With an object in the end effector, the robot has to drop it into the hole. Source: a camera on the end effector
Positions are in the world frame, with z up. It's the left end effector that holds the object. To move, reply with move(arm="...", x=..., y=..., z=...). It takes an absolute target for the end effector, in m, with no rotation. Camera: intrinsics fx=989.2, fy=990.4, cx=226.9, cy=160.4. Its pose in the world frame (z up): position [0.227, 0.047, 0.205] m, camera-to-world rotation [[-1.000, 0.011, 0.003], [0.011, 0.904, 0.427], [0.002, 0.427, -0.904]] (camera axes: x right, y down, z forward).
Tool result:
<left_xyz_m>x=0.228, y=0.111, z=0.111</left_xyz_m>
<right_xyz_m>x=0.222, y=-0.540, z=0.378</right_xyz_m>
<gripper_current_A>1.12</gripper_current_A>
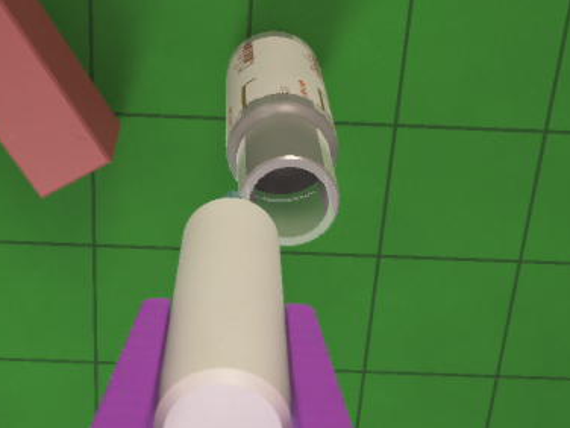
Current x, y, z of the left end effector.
x=0.228, y=0.111, z=0.111
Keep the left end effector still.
move(arm="left", x=0.228, y=0.111, z=0.111)
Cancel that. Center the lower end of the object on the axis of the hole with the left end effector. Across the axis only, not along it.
move(arm="left", x=0.218, y=0.120, z=0.111)
